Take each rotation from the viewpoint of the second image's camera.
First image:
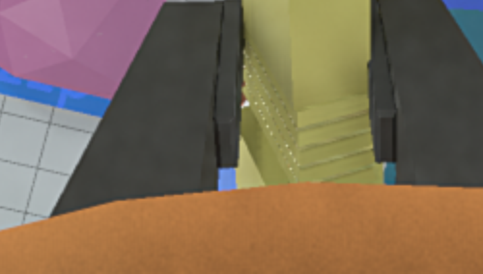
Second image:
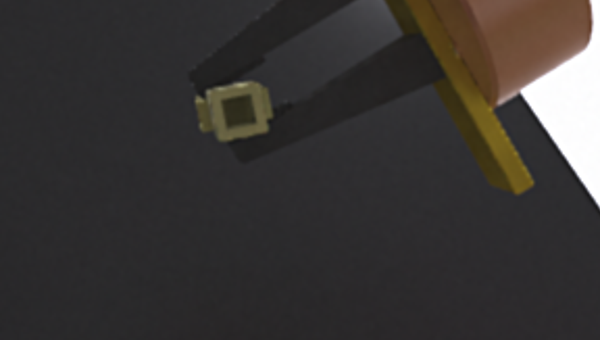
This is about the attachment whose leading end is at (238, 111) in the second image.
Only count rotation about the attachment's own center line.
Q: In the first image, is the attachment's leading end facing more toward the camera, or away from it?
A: Away

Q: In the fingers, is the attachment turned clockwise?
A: Yes
